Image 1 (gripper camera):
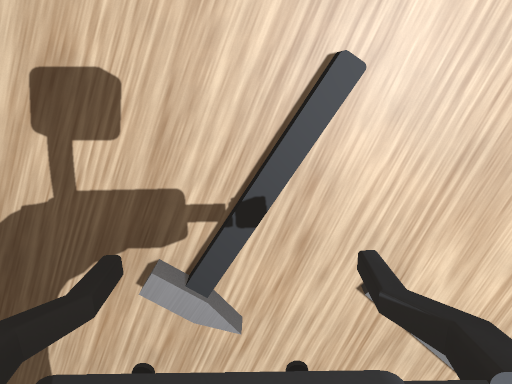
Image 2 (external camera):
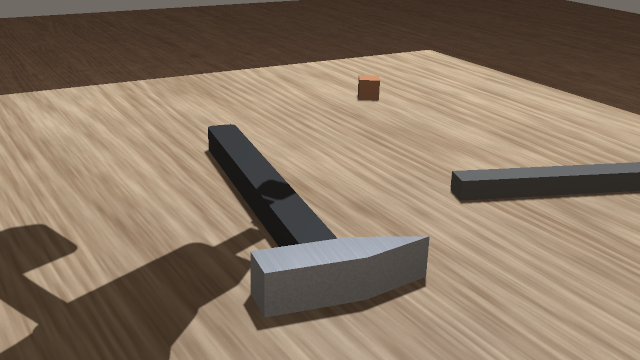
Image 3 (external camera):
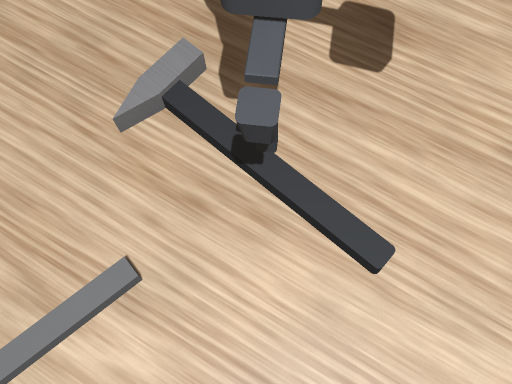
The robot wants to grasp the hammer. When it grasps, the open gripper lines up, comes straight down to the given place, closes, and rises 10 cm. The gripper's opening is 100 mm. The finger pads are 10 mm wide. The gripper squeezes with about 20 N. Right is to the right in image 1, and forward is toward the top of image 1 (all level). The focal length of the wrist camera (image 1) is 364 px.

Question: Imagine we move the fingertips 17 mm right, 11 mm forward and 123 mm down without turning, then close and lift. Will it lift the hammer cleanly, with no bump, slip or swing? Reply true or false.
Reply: false

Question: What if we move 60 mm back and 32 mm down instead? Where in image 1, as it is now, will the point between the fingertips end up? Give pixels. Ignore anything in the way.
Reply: (243, 329)

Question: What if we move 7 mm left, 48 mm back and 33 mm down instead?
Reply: (231, 310)

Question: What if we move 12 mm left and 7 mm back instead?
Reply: (212, 278)

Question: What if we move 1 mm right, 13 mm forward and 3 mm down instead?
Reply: (242, 233)
